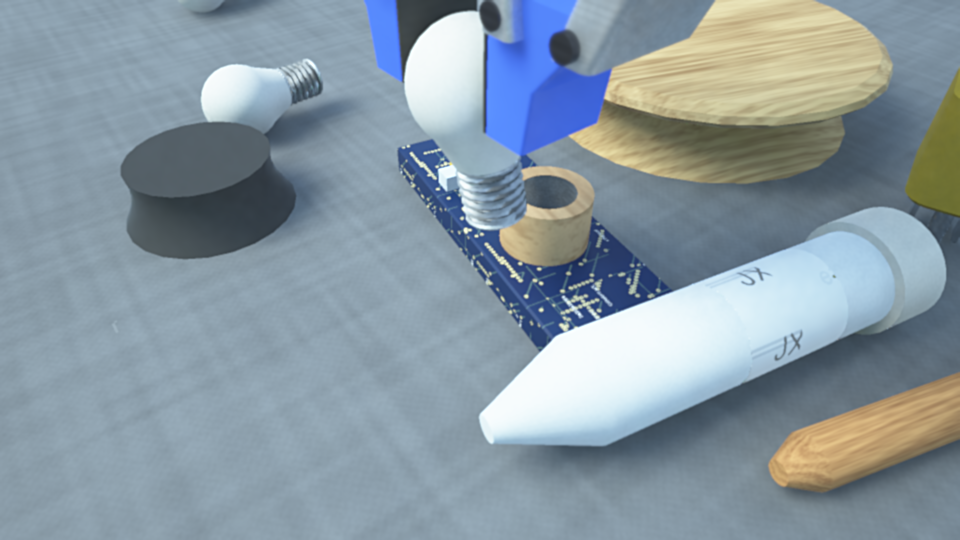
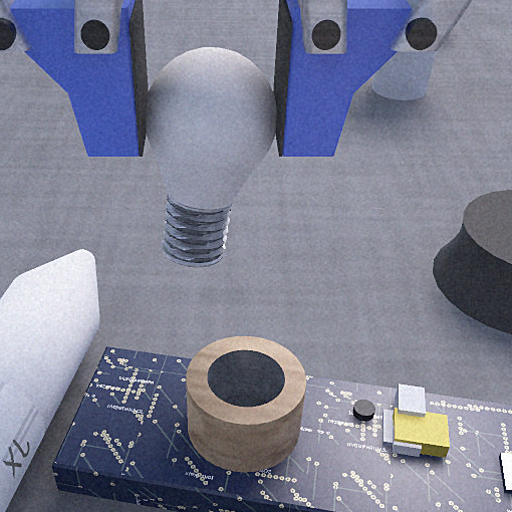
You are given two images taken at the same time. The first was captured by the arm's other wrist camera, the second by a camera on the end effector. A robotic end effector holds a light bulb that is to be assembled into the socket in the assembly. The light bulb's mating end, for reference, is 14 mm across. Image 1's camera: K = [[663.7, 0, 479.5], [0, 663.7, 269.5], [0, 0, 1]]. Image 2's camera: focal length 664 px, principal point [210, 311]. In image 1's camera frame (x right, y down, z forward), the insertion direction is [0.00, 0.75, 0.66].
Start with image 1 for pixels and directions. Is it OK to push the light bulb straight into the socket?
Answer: Not yet. Swing the light bulb's back end 10° right, pivoting on its lower end. Move the light bulb 12 mm right and 26 mm to the far side. Then push it straight in.
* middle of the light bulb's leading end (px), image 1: [496, 212]
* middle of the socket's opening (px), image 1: [547, 191]
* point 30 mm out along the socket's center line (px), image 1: [556, 82]
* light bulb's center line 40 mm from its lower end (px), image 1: [462, 31]
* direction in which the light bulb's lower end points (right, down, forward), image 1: [0.17, 0.77, 0.62]
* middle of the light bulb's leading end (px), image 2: [192, 252]
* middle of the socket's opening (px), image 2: [246, 377]
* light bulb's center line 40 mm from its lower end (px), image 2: [218, 64]
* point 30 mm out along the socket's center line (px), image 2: [252, 256]
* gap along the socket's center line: 12 mm
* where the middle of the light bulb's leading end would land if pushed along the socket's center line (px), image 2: [193, 293]
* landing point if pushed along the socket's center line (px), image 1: [495, 253]
